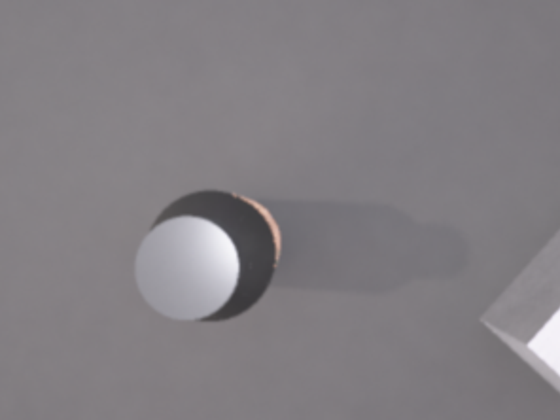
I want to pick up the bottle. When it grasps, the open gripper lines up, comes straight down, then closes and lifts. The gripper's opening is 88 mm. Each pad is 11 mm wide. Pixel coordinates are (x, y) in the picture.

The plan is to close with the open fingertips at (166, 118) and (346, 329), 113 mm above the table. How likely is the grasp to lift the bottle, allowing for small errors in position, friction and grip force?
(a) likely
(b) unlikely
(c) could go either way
b
